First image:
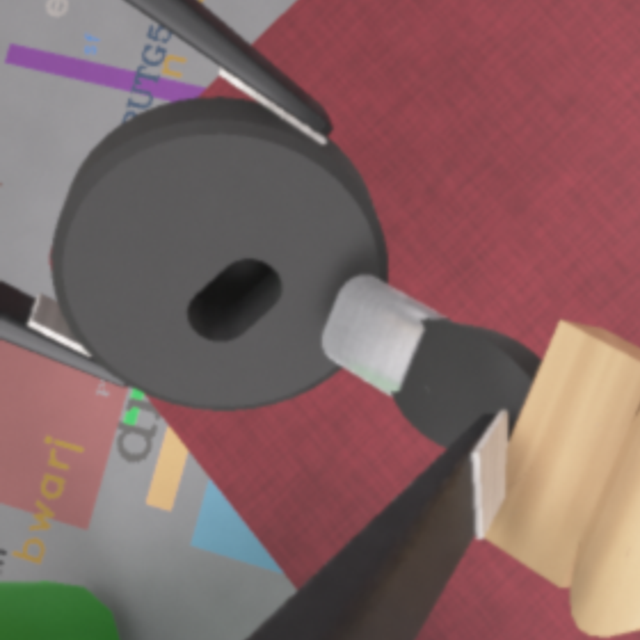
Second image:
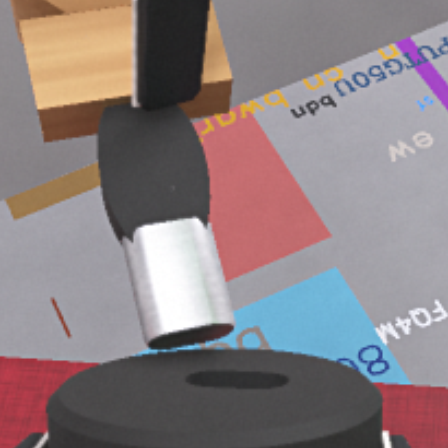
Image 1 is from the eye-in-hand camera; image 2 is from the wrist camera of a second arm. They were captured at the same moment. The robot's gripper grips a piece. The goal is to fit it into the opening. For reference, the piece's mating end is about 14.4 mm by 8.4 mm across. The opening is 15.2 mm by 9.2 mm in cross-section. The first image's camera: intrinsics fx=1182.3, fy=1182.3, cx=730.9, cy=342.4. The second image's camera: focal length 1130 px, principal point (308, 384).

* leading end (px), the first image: (350, 316)
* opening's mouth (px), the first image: (235, 300)
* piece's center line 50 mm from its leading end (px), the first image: (591, 458)
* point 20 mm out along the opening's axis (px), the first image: (236, 355)
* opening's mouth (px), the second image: (237, 379)
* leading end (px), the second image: (191, 336)
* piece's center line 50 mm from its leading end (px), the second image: (125, 59)
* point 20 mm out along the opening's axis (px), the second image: (234, 239)
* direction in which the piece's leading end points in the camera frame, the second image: [0.25, 0.93, -0.26]
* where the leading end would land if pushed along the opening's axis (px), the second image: (191, 354)
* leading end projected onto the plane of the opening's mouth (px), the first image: (348, 309)
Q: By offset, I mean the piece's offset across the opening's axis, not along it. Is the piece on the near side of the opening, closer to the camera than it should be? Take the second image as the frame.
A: No
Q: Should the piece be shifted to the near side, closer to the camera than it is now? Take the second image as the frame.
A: Yes
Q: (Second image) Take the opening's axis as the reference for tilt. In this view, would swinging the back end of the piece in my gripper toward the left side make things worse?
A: Yes
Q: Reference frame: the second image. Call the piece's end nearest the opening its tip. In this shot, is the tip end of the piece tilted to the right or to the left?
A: It's tilted to the right.
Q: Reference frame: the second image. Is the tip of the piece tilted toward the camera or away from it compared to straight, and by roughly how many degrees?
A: Toward the camera, 32°
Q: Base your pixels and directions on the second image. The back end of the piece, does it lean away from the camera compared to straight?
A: Yes
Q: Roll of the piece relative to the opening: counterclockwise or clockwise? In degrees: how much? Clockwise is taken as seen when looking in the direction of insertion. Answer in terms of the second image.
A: counterclockwise, 21°
